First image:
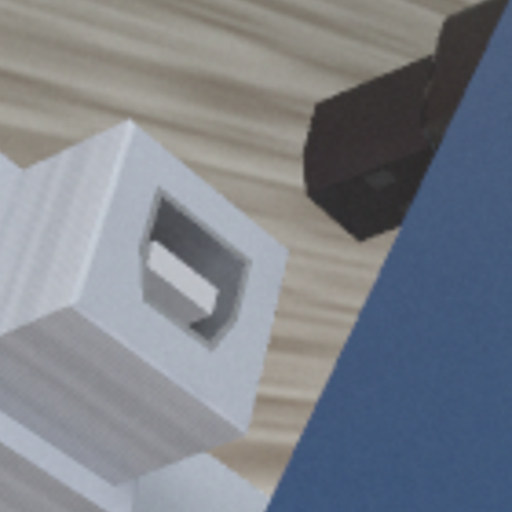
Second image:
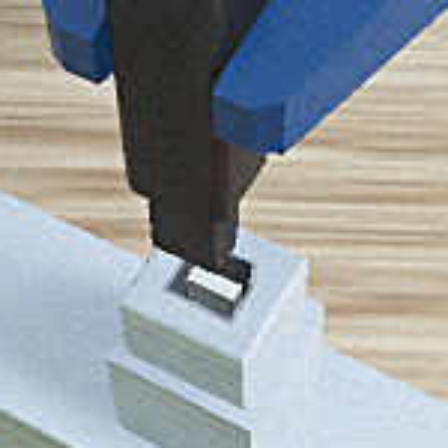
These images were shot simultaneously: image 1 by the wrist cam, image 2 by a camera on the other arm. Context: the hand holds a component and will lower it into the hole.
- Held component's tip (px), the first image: [340, 178]
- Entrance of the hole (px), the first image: [191, 274]
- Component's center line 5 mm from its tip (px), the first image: [397, 155]
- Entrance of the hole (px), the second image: [214, 278]
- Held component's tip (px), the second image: [200, 237]
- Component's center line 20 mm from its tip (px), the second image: [195, 119]
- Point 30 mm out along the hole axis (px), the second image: [207, 123]
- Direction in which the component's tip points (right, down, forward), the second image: [0.02, 0.57, 0.82]
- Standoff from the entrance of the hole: 13 mm
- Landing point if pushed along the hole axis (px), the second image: [204, 297]
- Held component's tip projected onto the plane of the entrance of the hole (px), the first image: [198, 241]
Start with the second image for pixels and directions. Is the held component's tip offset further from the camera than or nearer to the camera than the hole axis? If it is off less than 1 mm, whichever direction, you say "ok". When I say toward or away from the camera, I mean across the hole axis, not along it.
Nearer
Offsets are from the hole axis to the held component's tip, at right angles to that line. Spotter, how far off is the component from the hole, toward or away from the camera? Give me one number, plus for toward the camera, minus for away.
+2 mm
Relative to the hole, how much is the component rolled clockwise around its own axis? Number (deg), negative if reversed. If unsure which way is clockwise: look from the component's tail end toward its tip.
0
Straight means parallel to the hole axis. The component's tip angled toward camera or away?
toward
